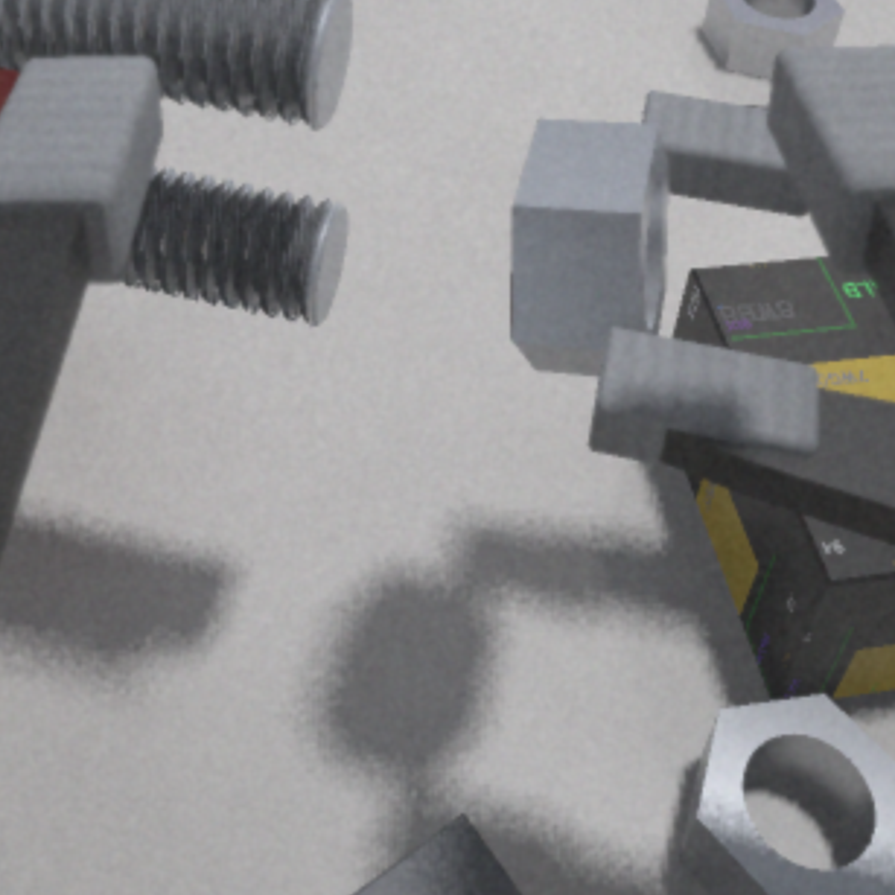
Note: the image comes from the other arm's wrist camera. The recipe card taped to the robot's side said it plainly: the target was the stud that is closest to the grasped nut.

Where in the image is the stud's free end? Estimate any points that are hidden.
[332, 265]

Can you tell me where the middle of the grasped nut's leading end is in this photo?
[535, 246]

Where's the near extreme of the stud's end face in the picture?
[321, 264]

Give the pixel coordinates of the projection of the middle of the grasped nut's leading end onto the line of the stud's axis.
[526, 305]

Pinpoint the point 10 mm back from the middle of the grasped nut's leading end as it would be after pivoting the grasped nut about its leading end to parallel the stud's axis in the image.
[621, 263]

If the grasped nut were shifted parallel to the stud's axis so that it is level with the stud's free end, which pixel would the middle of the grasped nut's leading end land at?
[333, 205]

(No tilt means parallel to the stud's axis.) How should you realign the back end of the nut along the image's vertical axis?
Tilt it down

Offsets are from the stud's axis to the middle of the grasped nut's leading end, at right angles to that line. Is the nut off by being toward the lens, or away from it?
Toward the lens, 7.4 mm.

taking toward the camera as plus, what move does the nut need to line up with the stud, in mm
-7.4 mm

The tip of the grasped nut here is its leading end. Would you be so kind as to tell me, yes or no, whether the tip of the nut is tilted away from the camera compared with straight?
Yes

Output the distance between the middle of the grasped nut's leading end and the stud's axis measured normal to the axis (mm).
10.2
